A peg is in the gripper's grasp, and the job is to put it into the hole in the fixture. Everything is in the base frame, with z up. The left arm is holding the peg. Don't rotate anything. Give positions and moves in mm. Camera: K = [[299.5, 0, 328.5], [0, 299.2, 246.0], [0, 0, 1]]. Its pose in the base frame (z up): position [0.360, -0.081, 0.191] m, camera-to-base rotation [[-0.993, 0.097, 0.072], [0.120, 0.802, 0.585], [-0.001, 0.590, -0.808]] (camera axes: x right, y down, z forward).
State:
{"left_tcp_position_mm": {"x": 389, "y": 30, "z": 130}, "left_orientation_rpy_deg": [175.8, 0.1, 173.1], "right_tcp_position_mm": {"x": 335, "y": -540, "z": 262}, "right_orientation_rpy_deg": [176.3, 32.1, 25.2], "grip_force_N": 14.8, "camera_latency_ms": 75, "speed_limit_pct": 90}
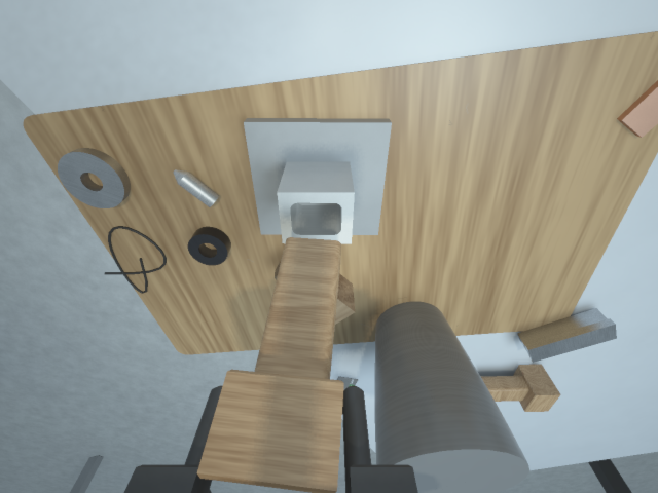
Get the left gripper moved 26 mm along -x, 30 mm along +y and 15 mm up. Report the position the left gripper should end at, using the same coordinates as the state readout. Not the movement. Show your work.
Now at {"x": 389, "y": 30, "z": 130}
Move by {"x": -26, "y": 30, "z": 15}
x: 389 - 26 = 363
y: 30 + 30 = 60
z: 130 + 15 = 145
Answer: {"x": 363, "y": 60, "z": 145}
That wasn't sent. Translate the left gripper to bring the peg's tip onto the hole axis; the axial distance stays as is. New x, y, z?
{"x": 389, "y": 30, "z": 130}
